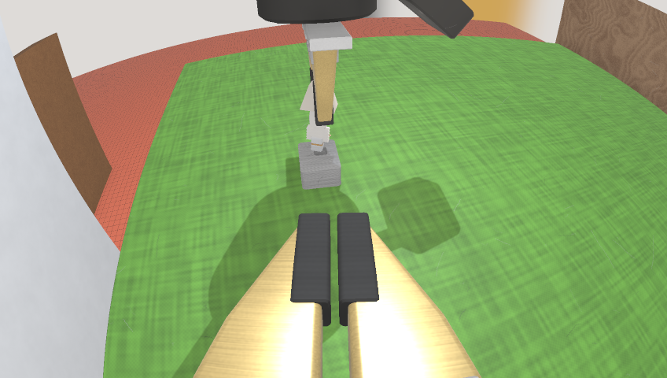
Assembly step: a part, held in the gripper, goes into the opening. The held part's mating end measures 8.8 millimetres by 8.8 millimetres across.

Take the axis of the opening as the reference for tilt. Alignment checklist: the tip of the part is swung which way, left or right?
left
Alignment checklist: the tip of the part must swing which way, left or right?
right
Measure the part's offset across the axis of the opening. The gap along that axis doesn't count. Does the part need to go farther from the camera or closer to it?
Closer to the camera, by 3.5 mm.
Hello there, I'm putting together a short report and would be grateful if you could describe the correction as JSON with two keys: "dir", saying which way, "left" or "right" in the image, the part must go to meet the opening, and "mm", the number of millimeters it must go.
{"dir": "right", "mm": 2.1}
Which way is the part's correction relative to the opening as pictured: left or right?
Right
